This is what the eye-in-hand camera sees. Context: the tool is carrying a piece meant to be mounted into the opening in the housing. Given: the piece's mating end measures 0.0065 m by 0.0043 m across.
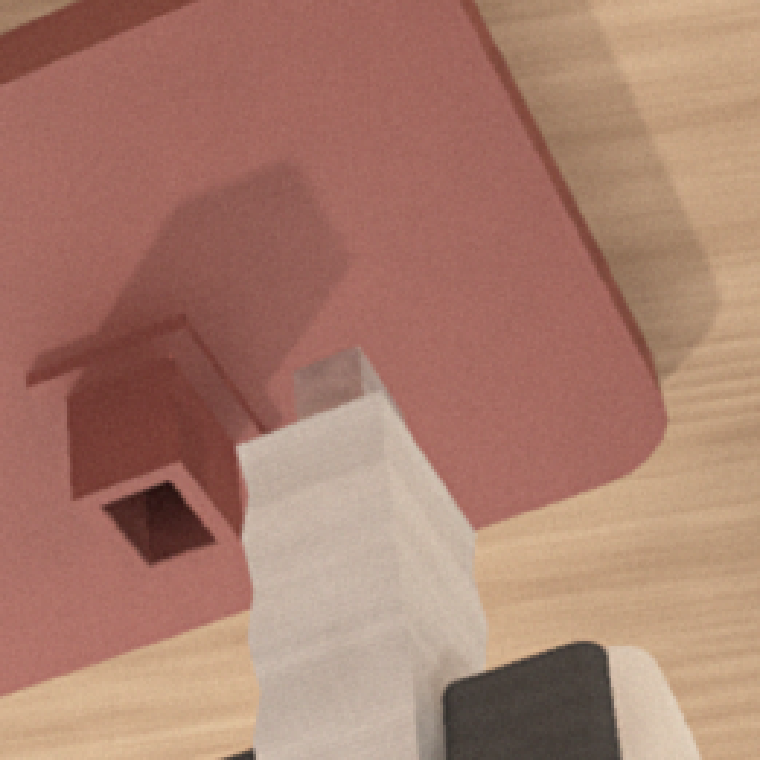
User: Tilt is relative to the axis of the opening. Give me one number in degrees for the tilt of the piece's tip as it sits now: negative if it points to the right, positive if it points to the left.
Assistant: -2°

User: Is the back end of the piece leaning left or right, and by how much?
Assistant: Left, 2°

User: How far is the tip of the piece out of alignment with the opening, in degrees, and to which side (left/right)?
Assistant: 2 degrees, right

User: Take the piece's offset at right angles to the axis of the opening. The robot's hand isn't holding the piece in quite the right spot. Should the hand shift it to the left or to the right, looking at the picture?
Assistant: It should shift it to the left.

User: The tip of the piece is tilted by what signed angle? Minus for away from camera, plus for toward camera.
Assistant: -3°

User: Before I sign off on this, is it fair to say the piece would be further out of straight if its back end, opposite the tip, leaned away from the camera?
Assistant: No

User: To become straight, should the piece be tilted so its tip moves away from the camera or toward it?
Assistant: It should be tilted so its tip moves toward the camera.

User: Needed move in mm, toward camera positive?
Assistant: -16.3 mm
